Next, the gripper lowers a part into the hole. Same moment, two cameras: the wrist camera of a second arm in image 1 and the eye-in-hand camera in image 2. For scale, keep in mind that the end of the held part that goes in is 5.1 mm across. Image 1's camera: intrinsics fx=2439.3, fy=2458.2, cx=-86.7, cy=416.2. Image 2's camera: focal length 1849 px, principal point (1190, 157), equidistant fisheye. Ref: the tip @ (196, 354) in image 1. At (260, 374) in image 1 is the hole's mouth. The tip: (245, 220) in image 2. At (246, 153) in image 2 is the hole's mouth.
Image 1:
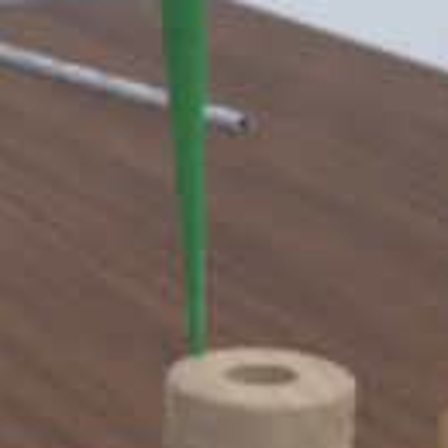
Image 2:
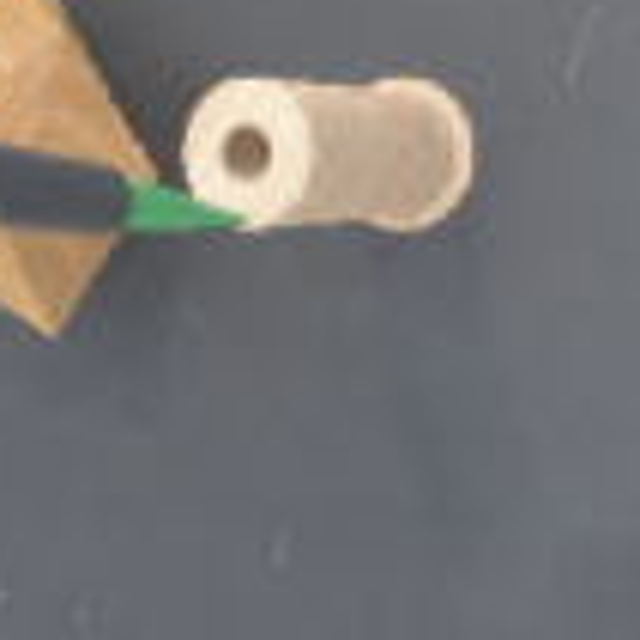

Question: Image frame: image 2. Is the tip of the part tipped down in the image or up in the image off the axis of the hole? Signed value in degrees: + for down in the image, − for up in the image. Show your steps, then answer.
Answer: Tip at (245, 220)
50 mm back along its center line: (97, 199)
If it were straight, that would be at (1, 238)
The difference has a component of 36.1 px up in the image
At about 12.06 px/mm, that's 36.1 / 12.06 = 3.0 mm
Its rear end leans asin(3.0 / 50) = 3° that way, so its tip points down in the image
Answer: 3
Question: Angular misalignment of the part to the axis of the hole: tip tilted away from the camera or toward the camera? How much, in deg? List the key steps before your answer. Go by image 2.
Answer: If it were straight, the part would be seen about 26° from end-on
It's seen about 15° from end-on
Its rear end leans 26 - 15 = 11° toward the camera, so its tip points away from the camera
Answer: Away, 11°
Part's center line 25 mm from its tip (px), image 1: (185, 89)
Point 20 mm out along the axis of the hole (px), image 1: (271, 146)
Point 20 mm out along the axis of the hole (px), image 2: (161, 152)
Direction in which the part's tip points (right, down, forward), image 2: [-0.24, 0.07, 0.97]
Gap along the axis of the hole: 0.3 mm
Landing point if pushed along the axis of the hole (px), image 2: (246, 220)
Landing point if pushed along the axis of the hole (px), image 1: (196, 357)
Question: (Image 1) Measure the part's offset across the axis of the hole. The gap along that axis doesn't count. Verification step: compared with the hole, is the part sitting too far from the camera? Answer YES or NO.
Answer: YES
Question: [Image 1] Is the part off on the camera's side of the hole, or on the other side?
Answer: the other side
